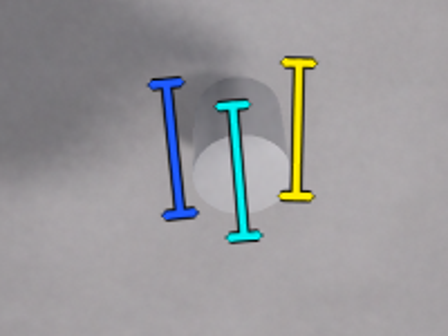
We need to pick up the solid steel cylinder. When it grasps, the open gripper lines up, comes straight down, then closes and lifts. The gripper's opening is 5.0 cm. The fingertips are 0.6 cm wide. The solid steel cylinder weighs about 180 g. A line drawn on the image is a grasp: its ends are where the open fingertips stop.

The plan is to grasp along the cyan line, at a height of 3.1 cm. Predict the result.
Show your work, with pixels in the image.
Open fingertips: (232, 105) and (244, 236)
Way in: clear.
The fingers overlap it by 0.4 cm from their tips.
Width at the pads: 2.8 cm
Once gripped, the pads press on it head-on.
Weight: about 180 g
Center of mass: (239, 143), 0.1 cm horizontally from the middle of where it's gripped
The pads can hold that.
Answer: It's held firmly, and lifts cleanly.
